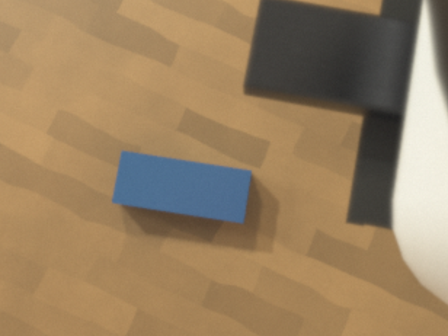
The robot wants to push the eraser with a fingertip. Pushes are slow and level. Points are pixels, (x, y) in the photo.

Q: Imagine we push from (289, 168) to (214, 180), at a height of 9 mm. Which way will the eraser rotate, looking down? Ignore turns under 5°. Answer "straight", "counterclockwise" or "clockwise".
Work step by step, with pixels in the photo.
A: In the photo, it goes mostly left.
The center of mass is at (183, 187).
The push's line passes through the center of mass.
Pushing left, through the center of mass, slides it with almost no turn.
Answer: straight
